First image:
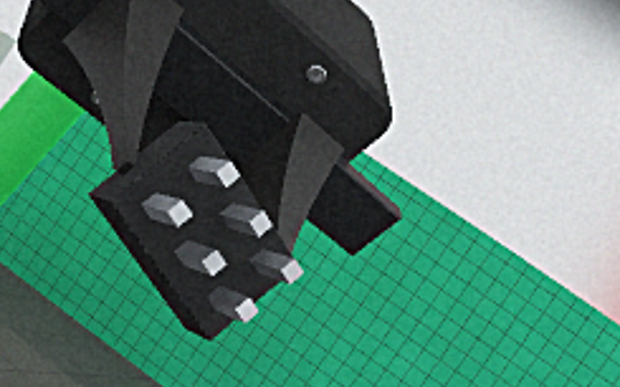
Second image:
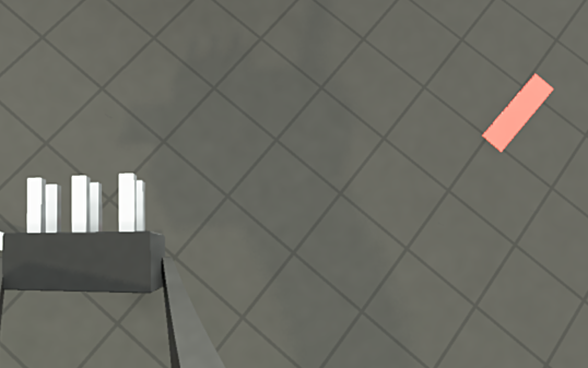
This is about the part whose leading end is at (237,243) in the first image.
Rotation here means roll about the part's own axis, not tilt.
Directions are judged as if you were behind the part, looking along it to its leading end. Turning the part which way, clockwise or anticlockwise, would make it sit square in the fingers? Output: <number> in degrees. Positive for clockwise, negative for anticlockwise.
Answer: +17
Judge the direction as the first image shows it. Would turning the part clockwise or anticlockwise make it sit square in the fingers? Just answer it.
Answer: anticlockwise
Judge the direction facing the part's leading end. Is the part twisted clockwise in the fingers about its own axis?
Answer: yes
